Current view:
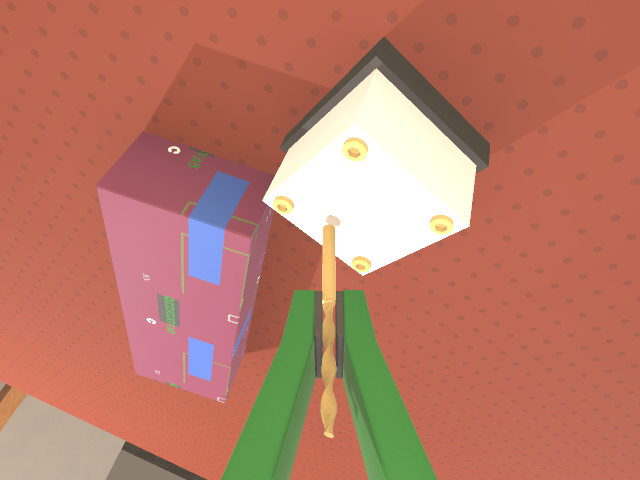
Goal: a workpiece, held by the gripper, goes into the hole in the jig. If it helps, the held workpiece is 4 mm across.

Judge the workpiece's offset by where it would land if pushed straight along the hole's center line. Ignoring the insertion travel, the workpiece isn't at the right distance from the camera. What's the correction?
Move it farther from the camera.

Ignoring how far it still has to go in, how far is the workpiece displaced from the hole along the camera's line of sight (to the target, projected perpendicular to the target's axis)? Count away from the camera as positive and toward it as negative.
-1.1 mm

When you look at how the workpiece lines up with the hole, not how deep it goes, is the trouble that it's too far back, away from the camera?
No

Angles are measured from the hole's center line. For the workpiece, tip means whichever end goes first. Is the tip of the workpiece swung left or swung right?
It's swung left.

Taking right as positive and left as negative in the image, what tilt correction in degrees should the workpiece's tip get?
15°

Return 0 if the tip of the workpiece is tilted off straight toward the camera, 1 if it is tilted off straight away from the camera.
1

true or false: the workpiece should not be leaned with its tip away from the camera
true

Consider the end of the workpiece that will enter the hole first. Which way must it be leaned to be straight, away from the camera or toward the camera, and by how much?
Toward the camera, 6°
